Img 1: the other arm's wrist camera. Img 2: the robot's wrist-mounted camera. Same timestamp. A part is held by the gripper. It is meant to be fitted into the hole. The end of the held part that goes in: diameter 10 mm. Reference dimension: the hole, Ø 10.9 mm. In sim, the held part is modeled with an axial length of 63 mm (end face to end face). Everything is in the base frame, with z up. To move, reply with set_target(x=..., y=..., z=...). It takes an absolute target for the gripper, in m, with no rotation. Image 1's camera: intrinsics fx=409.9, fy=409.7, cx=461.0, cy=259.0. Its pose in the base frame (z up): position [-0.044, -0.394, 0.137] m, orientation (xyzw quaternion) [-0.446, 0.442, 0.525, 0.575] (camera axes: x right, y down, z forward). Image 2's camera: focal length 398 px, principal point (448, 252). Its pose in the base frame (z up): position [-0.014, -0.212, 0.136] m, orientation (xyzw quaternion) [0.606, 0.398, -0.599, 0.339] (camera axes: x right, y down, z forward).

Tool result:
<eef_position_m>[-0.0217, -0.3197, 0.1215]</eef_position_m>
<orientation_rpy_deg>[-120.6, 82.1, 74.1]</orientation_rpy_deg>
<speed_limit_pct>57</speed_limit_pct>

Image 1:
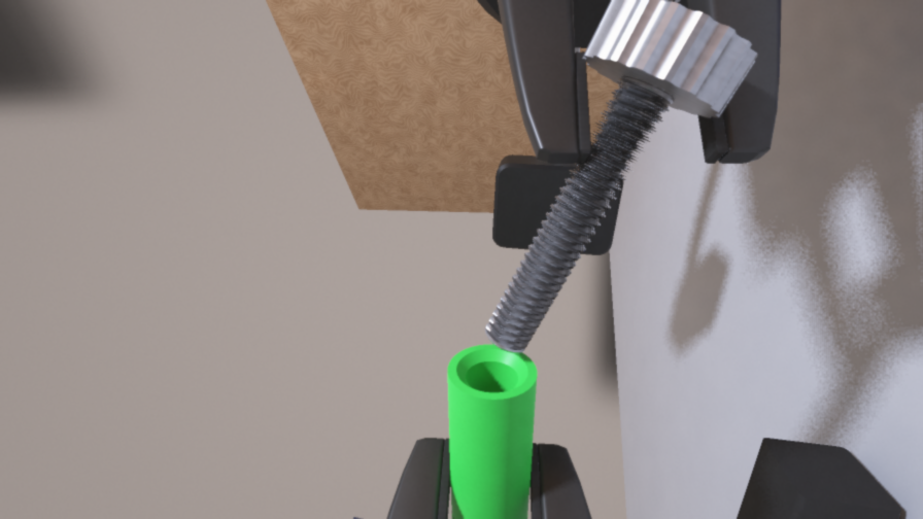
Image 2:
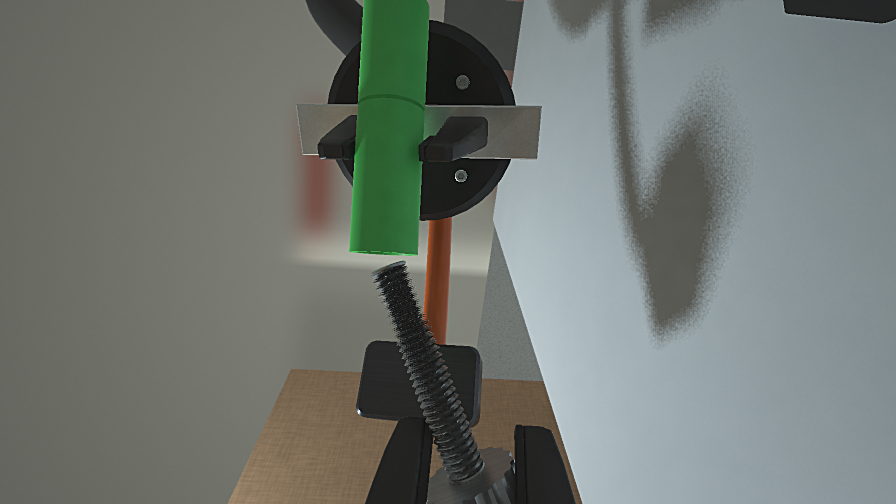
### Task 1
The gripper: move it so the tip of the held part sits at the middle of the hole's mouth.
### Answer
set_target(x=-0.0275, y=-0.3237, z=0.1233)
